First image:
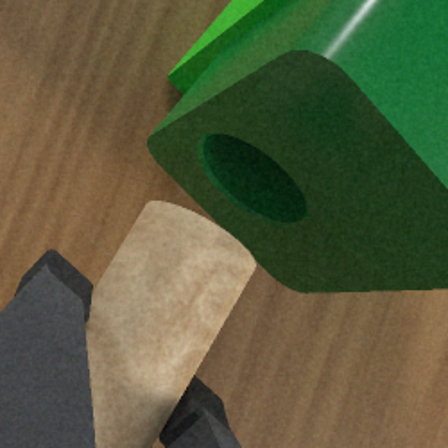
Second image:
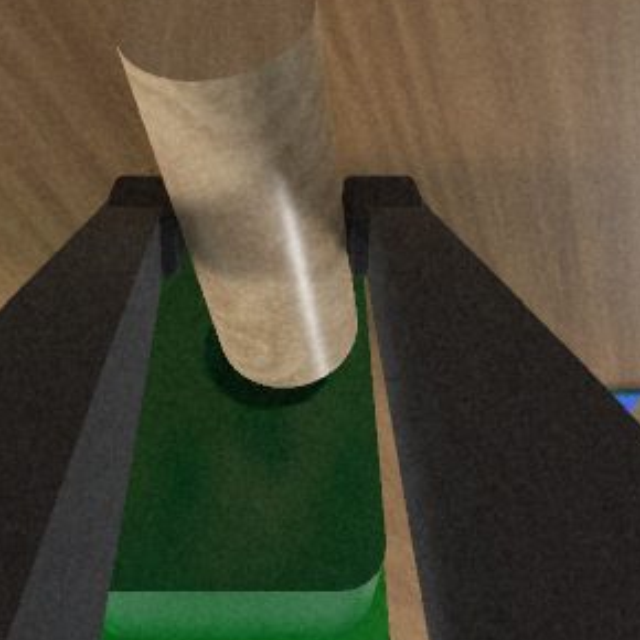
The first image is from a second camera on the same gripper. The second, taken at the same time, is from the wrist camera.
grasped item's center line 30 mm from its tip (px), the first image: (113, 384)
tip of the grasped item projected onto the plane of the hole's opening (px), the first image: (257, 166)
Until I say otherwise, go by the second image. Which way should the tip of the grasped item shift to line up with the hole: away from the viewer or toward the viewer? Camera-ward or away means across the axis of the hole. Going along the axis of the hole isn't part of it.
away
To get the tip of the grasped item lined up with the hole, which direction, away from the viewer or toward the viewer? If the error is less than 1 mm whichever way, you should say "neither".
away
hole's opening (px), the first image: (250, 183)
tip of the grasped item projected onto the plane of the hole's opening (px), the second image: (286, 377)
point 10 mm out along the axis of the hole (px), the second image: (269, 315)
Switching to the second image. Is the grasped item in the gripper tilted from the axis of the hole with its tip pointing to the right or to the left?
right
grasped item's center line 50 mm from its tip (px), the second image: (235, 102)
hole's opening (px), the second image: (269, 345)
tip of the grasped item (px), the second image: (288, 325)
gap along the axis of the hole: 17.3 mm
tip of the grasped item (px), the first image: (199, 237)
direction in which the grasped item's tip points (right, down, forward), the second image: [0.14, 0.64, 0.76]
